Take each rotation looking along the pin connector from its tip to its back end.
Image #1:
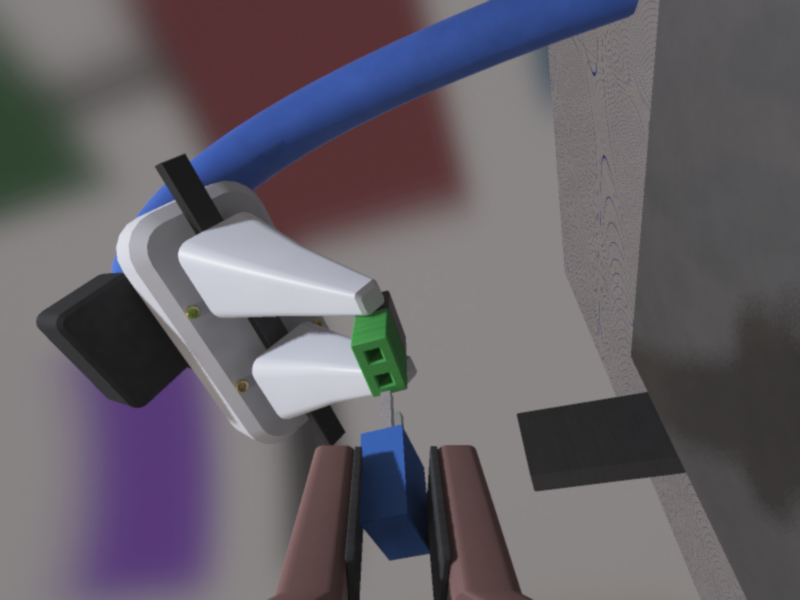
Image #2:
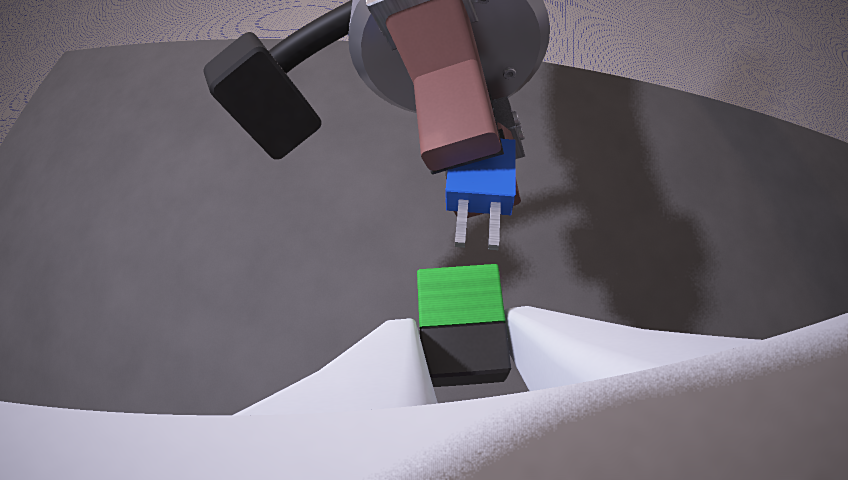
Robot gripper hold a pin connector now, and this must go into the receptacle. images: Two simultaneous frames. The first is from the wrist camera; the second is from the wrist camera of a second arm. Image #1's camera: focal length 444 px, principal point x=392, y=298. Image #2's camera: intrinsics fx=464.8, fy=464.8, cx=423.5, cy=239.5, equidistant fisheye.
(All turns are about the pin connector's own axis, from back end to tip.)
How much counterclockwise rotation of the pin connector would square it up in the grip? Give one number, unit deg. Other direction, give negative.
19
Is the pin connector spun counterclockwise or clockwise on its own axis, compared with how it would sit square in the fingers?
Clockwise
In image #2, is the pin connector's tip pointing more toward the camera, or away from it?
Toward
